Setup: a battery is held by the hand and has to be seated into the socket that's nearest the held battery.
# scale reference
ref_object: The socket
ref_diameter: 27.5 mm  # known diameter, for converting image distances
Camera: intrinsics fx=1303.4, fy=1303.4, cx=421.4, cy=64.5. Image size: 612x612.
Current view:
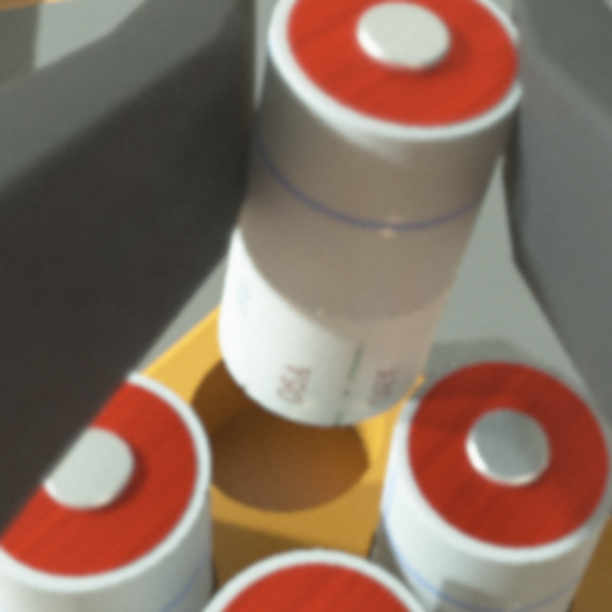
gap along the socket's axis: 26.5 mm
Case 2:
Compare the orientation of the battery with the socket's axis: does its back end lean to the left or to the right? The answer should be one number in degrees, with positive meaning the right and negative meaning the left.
6
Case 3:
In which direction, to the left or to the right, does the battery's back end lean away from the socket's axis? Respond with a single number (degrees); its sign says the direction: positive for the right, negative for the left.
6
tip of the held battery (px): (324, 334)
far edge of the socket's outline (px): (293, 337)
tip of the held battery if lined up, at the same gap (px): (292, 311)
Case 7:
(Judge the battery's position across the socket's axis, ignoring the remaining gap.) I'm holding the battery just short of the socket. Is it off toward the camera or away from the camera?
It's off toward the camera.
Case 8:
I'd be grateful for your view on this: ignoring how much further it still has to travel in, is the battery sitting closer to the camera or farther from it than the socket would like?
closer
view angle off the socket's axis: 30°
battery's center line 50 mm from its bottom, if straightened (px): (352, 46)
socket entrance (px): (285, 420)
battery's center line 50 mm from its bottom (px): (402, 41)
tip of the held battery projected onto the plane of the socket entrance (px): (313, 442)
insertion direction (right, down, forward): [-0.11, 0.71, 0.70]
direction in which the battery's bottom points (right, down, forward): [-0.21, 0.72, 0.66]
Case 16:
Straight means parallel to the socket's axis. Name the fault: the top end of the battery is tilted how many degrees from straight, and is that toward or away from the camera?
2 degrees away from the camera
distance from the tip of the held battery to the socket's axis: 5.2 mm
